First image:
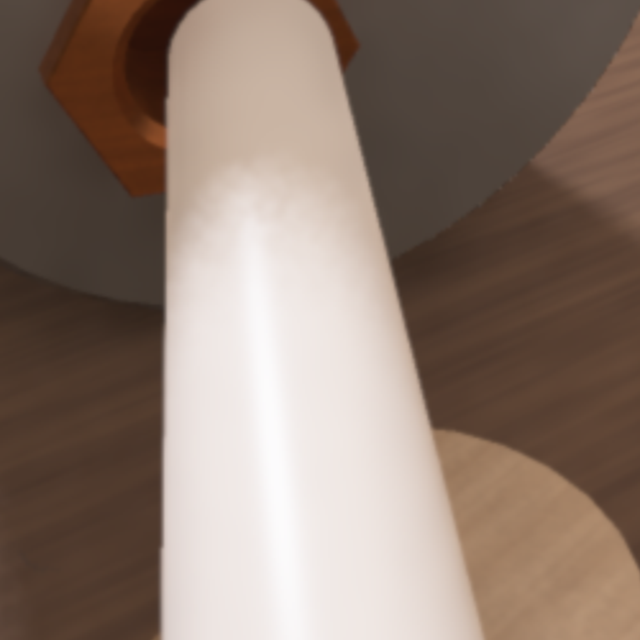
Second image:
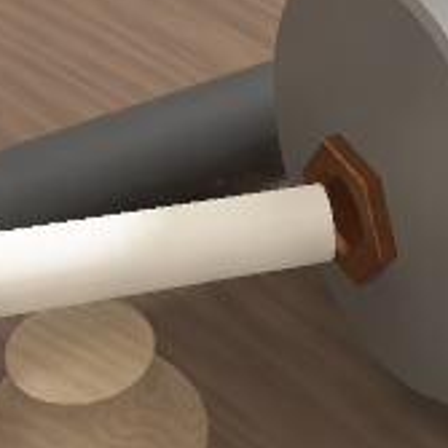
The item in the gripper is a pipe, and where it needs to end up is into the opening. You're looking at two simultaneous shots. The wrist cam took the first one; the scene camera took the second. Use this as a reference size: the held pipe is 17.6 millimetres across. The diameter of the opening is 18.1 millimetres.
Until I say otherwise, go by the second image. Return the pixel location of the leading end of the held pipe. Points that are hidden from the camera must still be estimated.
[324, 222]
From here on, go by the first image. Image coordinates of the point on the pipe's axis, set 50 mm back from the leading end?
[286, 363]
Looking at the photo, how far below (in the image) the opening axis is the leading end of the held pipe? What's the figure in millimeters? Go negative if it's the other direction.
-2.6
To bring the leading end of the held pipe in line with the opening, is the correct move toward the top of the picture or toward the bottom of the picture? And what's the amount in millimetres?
Down, 2.6 mm
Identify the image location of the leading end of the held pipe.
[251, 64]
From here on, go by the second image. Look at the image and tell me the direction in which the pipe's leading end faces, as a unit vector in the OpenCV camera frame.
[0.95, -0.13, 0.29]
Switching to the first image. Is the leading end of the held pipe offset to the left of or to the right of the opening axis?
Right
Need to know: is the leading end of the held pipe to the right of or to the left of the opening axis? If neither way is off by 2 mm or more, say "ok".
Right
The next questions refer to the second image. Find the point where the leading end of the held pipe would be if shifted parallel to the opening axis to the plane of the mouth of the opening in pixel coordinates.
[347, 214]
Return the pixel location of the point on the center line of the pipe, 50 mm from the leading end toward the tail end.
[99, 258]
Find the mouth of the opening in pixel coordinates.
[339, 214]
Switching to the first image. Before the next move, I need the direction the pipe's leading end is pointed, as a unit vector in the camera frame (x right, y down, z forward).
[0.00, -0.60, 0.80]
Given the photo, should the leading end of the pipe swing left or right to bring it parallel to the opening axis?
Left
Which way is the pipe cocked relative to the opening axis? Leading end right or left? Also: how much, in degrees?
Right, 14°
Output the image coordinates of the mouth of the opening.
[207, 66]
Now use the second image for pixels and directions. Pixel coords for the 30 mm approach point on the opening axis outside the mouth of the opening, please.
[221, 256]
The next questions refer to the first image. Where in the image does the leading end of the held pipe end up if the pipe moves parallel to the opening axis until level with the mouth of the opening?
[235, 41]
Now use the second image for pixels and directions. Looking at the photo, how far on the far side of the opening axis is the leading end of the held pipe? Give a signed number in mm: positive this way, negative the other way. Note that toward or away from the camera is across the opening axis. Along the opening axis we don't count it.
-4.0
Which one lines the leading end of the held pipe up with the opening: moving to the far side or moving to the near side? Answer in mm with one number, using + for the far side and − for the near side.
4.0
